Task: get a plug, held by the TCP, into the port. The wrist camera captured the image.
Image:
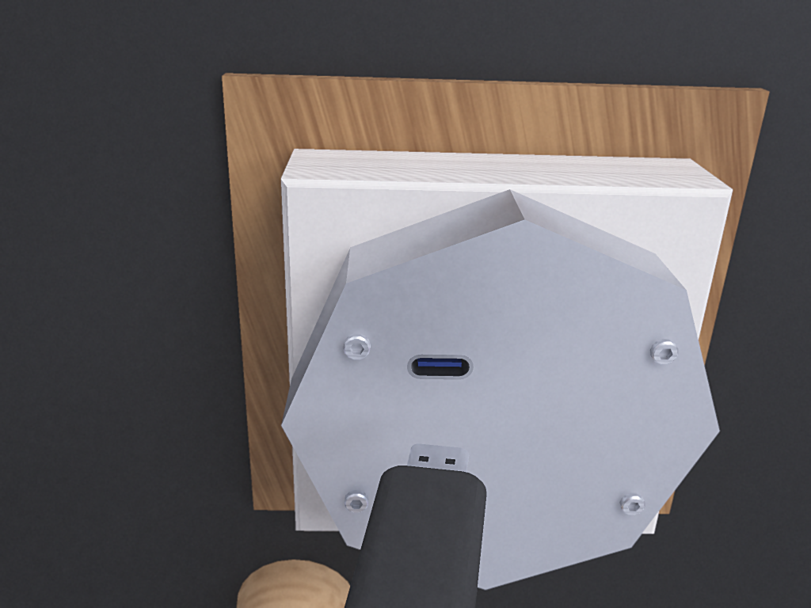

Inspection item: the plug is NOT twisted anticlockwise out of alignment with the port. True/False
False
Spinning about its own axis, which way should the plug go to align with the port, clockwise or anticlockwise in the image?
It should go clockwise.
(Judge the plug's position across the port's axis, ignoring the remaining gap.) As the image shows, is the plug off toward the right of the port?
No
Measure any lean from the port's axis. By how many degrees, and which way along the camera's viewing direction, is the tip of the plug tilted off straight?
2° toward the camera
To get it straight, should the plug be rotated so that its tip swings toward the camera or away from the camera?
Away from the camera
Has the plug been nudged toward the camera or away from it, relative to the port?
Away from it
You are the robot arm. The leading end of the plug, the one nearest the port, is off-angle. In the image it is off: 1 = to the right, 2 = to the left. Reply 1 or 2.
1
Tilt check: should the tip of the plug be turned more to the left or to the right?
left
